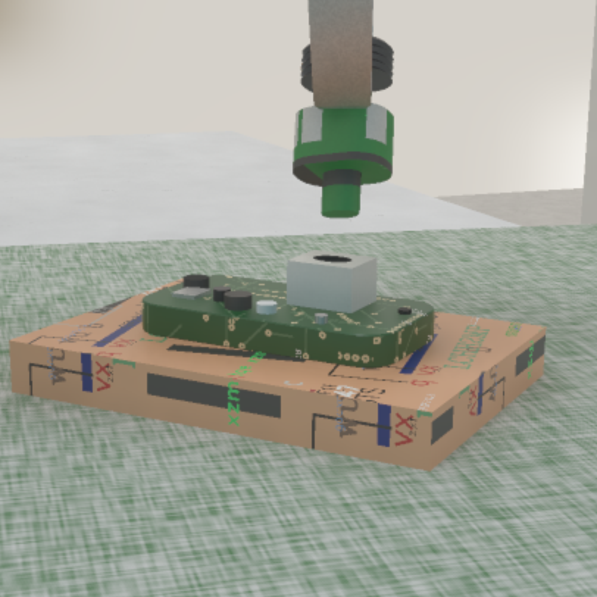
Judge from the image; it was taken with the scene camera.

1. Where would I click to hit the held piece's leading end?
(340, 214)

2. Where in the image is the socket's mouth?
(332, 258)

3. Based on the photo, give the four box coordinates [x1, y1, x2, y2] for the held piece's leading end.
[321, 210, 358, 218]

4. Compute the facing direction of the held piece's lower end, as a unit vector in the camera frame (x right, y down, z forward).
[-0.04, 0.98, -0.21]

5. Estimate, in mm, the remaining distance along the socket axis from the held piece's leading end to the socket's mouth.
14.0 mm

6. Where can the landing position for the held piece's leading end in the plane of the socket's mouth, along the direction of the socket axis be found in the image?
(339, 264)

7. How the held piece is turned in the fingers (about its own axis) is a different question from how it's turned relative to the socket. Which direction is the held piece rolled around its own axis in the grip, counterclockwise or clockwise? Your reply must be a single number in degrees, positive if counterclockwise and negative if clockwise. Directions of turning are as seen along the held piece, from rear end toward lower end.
-23

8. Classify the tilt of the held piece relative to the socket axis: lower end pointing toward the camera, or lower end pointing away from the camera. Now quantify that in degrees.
toward, 28°

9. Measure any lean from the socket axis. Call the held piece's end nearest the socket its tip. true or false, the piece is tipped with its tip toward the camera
true

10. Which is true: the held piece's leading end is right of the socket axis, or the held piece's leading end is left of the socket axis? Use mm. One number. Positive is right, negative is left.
1.9

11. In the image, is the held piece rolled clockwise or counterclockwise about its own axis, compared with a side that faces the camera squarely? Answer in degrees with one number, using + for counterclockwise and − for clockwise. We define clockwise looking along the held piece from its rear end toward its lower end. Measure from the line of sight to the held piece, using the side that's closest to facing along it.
-24

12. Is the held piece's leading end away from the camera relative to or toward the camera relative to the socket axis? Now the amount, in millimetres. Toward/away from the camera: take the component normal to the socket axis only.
toward, 7.6 mm

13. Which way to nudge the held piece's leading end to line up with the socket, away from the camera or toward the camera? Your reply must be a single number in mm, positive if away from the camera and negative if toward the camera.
7.6

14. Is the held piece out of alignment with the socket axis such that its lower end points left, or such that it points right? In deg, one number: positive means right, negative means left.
-2

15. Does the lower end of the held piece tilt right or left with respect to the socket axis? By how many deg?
left, 2°

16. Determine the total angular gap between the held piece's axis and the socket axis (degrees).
28°
